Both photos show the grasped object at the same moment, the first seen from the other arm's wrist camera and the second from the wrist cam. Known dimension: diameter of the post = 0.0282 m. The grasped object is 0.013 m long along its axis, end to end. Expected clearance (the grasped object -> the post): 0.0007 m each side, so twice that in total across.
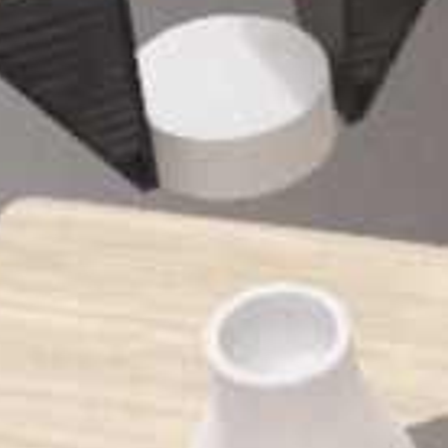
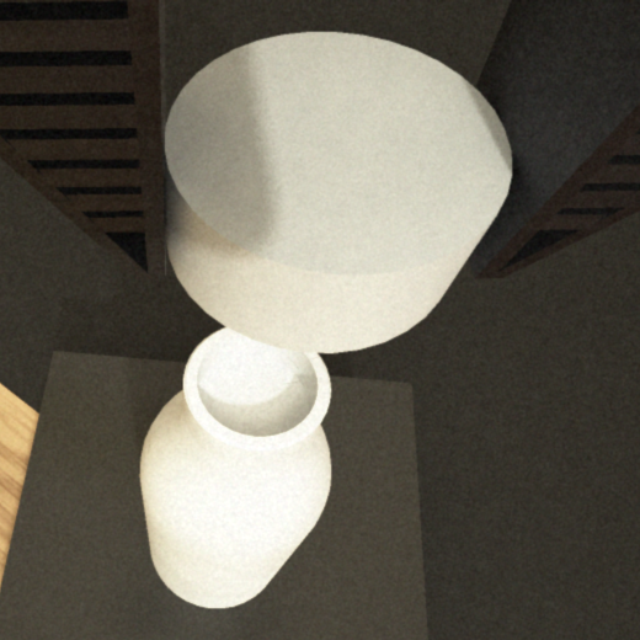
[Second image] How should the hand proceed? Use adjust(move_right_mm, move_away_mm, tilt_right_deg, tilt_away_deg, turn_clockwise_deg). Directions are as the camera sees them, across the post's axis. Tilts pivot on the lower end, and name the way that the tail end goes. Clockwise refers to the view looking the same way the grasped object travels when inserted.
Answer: adjust(-1.3, 4.2, 0, 0, 0)
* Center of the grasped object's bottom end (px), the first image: (237, 136)
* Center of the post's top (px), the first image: (277, 332)
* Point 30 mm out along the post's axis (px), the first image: (257, 210)
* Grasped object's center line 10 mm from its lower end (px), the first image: (228, 89)
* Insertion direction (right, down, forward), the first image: [0.01, 0.65, 0.76]
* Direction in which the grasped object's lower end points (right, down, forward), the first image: [0.01, 0.65, 0.76]
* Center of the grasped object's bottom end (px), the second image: (307, 233)
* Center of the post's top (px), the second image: (257, 381)
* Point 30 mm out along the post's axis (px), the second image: (284, 277)
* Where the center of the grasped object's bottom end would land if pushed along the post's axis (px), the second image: (258, 402)
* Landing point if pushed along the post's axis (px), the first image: (268, 318)

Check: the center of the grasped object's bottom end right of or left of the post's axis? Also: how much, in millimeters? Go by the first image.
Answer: Left, 1 mm

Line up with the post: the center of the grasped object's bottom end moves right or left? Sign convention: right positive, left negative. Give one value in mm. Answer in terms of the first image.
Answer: 1
